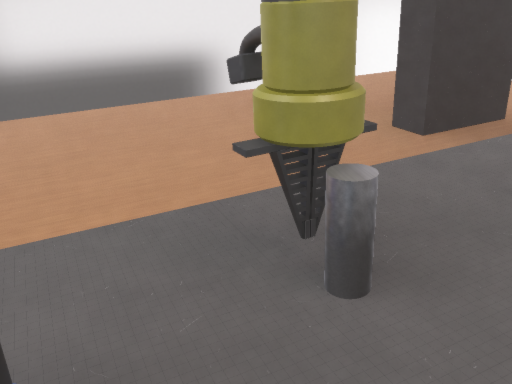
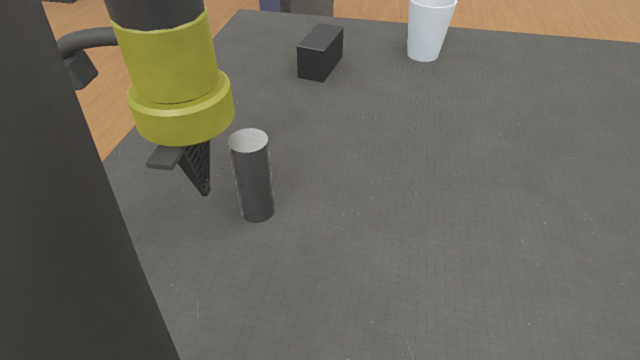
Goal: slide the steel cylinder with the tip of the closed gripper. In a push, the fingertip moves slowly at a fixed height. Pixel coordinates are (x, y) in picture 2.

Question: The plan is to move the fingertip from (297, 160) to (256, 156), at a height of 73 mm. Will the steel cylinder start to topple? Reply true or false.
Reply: true
